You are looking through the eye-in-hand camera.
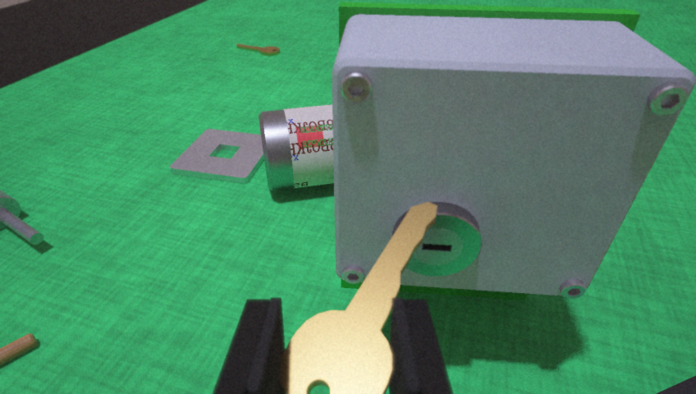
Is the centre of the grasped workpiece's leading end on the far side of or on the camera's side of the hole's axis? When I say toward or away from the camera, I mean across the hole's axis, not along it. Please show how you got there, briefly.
Leading end at [432, 206], hole at [436, 247]
Gap along the axis ≈ 7.8 mm
Pushed straight in, it lands at [429, 185]
Its miss has a component of 61.7 px towards the camera
Scale that way ≈ 3.05 px/mm
Offset = 61.7 / 3.05 = 20.2 mm
Answer: camera's side
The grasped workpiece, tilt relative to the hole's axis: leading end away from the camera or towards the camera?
towards
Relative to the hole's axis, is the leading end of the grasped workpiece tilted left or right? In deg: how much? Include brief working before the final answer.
Leading end at [432, 206]
30 mm back along its center line: [365, 318]
If it were straight, that would be at [445, 320]
The difference has a component of 82.3 px left
At about 5.73 px/mm, that's 82.3 / 5.73 = 14.4 mm
Its tail end leans asin(14.4 / 30) = 29° that way, so its leading end points right
Answer: right, 29°
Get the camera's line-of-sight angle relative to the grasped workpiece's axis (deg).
53°
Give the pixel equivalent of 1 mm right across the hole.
3.9
